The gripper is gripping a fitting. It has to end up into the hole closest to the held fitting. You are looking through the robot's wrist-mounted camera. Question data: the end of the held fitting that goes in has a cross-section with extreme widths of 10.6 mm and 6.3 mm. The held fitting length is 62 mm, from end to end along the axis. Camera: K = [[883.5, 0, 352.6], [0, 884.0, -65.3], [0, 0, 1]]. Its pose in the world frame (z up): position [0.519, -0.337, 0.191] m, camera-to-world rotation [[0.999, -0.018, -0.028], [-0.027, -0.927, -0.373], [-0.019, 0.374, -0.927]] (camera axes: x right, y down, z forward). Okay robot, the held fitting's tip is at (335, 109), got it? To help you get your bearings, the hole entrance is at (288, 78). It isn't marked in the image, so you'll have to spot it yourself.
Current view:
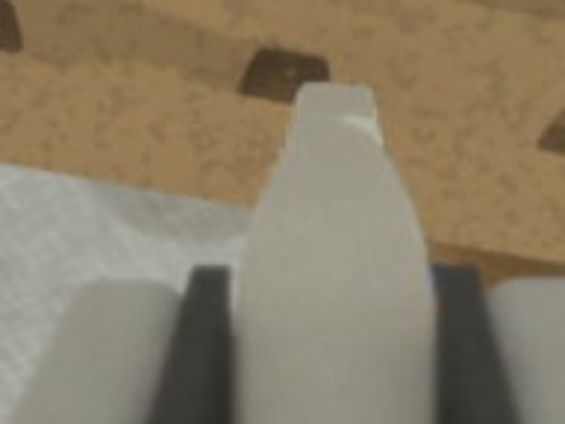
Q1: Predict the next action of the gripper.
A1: Swing the fitting's tail end 12° away from the viewer, pivoting on its tip. Twist it 7° clockwise, as seen from its tail end. Shift the fitting 6 mm to the left and 1 mm away from the viewer. Then slide it straight in.
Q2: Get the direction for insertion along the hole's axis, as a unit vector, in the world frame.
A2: [0.00, 0.00, -1.00]
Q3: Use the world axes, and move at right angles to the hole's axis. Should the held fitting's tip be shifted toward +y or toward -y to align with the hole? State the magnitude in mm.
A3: 0 mm
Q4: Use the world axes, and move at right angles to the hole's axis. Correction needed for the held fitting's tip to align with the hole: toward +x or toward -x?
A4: -x
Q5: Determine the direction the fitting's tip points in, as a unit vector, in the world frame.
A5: [-0.04, -0.20, -0.98]
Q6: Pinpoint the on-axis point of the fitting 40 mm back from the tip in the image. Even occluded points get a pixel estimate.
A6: (333, 340)
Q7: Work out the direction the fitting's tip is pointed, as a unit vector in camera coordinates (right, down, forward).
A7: [-0.02, -0.18, 0.98]
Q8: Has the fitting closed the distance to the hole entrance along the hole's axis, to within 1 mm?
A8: no
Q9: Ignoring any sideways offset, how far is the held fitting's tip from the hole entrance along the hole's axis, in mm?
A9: 6 mm
